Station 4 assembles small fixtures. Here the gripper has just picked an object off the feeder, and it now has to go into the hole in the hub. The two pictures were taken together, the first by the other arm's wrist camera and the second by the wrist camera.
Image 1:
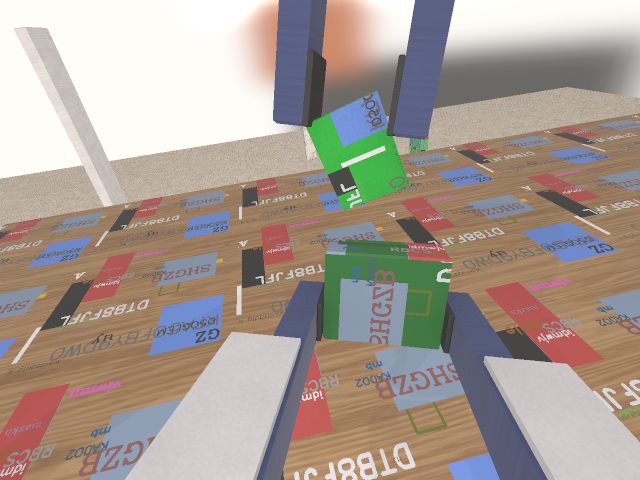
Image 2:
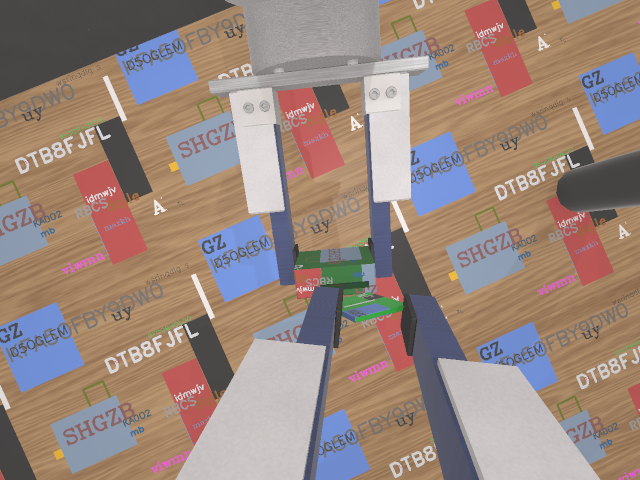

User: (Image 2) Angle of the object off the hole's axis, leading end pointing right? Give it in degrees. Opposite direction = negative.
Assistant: -24.4

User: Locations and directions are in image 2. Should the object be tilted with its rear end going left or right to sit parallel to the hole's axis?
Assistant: left
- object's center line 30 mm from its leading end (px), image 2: (380, 312)
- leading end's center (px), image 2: (346, 299)

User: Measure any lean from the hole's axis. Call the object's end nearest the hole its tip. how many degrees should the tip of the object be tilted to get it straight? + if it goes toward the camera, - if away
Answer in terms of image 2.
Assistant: +11.8°

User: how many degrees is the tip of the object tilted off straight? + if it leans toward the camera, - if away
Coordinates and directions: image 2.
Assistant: -11.8°
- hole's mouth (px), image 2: (344, 286)
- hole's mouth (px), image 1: (373, 244)
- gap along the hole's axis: 17.4 mm
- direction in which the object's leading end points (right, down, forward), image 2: [-0.36, -0.01, 0.93]
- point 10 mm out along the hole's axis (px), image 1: (375, 218)
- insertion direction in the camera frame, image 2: [0.03, -0.26, 0.97]
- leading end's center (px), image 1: (375, 197)
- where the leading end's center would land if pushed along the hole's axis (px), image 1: (372, 244)

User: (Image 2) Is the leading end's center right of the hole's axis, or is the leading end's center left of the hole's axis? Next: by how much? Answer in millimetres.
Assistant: right, 0.4 mm
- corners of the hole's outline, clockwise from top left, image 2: (319, 284), (368, 280), (369, 287), (320, 291)
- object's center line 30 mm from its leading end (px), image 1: (342, 114)
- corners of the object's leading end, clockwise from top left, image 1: (344, 208), (409, 184), (410, 186), (343, 211)
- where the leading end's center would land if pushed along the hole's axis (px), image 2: (345, 285)

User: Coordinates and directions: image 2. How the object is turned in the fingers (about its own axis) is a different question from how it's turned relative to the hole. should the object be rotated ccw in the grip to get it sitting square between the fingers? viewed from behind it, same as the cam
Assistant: no

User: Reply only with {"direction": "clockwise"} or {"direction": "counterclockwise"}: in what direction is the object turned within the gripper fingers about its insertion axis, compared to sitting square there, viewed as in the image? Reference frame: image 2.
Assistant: {"direction": "counterclockwise"}

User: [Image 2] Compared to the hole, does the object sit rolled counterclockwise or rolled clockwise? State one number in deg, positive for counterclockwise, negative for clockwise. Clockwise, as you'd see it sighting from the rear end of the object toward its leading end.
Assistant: +0.1

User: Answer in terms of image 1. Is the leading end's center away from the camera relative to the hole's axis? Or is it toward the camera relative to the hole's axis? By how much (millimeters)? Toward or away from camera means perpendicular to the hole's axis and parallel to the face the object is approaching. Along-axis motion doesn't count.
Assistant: toward, 0.4 mm

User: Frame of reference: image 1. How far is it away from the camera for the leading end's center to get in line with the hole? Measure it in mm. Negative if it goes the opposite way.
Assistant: +0.4

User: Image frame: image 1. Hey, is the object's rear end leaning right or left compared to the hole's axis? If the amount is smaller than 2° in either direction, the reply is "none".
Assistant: left

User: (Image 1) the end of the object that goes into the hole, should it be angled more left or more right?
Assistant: left
